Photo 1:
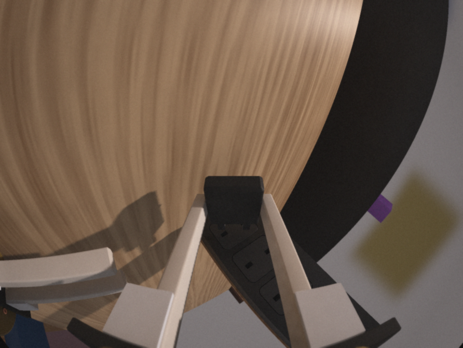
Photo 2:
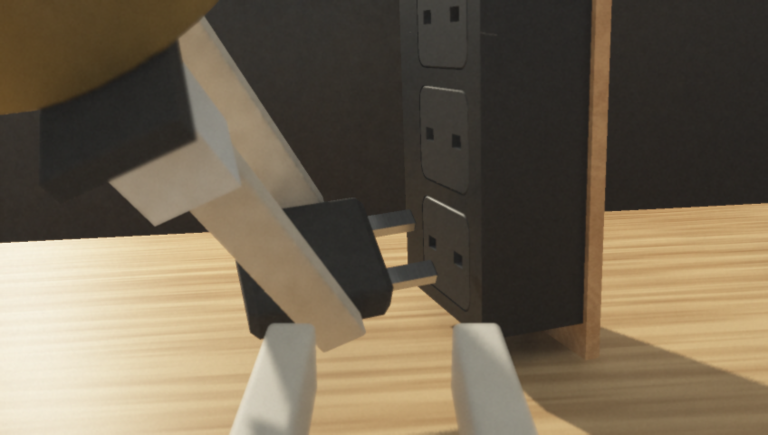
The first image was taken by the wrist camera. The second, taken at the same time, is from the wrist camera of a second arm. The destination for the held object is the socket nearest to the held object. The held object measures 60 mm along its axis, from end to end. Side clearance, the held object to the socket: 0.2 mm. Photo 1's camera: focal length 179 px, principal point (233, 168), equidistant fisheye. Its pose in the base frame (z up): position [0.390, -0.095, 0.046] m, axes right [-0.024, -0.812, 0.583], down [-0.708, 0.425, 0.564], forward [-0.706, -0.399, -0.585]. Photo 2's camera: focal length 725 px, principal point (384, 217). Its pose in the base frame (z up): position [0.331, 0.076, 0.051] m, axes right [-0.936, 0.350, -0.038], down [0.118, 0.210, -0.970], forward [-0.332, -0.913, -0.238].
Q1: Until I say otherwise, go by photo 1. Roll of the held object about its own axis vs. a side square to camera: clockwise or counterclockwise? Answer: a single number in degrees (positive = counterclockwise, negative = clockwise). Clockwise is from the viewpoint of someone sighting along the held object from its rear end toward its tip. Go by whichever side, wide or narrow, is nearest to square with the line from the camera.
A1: 0
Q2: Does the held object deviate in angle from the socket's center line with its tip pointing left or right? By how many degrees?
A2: 0°
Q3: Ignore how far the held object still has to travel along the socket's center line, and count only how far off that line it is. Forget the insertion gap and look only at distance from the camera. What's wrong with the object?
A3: Too close to the camera.
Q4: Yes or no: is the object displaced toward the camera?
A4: Yes
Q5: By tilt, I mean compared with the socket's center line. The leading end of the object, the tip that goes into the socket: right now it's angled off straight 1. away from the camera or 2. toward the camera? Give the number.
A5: 2
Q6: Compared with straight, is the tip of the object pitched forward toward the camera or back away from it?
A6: The tip is pitched forward toward the camera.
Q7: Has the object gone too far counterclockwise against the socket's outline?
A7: No
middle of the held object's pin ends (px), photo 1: (233, 228)
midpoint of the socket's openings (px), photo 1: (233, 227)
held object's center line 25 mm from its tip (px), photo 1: (233, 212)
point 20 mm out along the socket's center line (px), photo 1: (233, 217)
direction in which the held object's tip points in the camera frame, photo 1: [0.00, 0.76, 0.64]
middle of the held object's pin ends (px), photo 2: (423, 244)
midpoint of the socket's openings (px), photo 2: (444, 250)
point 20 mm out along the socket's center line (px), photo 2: (388, 258)
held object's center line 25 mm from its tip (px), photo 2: (349, 257)
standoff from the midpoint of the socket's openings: 8.5 mm
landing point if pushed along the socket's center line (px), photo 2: (447, 241)
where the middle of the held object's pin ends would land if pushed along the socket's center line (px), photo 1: (233, 232)
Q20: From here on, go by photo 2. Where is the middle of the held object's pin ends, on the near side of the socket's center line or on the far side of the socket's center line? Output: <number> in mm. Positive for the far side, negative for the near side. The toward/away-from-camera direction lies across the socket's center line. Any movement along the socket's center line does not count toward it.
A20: -3.6
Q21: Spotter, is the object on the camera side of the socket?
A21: Yes
